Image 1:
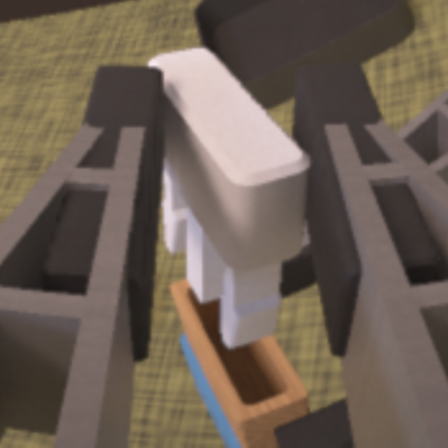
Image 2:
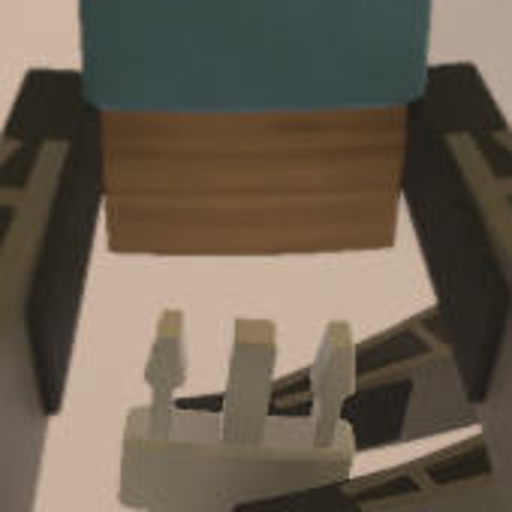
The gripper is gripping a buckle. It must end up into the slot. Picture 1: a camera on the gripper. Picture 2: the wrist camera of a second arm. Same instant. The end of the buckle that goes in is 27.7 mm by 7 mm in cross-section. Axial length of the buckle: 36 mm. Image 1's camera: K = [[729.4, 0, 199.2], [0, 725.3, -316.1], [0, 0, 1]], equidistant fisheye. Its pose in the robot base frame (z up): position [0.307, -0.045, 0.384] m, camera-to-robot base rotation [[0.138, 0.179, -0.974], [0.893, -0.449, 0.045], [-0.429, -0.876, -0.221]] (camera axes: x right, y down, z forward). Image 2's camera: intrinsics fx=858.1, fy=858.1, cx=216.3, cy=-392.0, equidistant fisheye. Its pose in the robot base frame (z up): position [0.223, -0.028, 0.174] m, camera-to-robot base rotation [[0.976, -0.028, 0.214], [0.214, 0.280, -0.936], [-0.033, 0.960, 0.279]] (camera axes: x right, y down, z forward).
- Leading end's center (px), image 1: (216, 286)
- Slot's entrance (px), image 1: (234, 338)
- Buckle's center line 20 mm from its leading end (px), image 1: (218, 196)
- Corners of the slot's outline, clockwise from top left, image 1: (184, 289), (224, 275), (291, 390), (244, 408)
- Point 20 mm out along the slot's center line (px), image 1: (220, 281)
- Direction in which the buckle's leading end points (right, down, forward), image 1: [0.00, 1.00, 0.01]
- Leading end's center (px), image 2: (256, 330)
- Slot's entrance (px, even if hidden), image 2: (250, 225)
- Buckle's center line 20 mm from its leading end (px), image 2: (240, 431)
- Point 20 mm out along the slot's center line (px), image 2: (247, 333)
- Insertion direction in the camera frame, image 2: [0.00, -1.00, 0.04]
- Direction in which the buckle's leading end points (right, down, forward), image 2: [0.09, -0.97, 0.21]
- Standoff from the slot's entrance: 21 mm
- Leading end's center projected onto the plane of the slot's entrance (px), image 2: (259, 220)
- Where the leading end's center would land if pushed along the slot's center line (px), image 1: (230, 345)

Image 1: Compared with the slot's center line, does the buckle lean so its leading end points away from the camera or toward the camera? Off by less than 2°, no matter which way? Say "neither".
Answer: Toward

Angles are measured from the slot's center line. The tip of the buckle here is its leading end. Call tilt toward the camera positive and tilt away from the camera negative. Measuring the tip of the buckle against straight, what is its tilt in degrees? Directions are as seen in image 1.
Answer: +7.2°

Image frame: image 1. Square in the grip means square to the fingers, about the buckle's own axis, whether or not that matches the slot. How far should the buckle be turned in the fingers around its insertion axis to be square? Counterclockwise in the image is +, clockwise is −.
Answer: -22.4°

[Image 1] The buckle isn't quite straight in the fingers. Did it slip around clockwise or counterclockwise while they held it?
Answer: It slipped around counterclockwise, 22.4 degrees.

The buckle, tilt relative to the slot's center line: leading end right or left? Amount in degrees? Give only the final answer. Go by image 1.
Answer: 8.8° left

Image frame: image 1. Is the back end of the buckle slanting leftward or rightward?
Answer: It slants rightward.

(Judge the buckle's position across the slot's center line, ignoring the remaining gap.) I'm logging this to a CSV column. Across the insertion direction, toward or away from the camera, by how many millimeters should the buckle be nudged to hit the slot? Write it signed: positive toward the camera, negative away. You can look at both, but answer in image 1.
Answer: -1

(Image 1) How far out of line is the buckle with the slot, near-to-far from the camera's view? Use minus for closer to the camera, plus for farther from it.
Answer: -1 mm

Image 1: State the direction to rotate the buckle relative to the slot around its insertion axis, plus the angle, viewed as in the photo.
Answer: clockwise, 2.7°

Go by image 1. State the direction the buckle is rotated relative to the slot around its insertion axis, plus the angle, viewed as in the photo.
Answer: counterclockwise, 2.7°

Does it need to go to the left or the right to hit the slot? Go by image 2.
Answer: left

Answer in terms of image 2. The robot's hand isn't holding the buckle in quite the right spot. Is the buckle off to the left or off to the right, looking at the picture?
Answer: It's off to the right.

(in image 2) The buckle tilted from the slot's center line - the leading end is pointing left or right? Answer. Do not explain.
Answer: Right
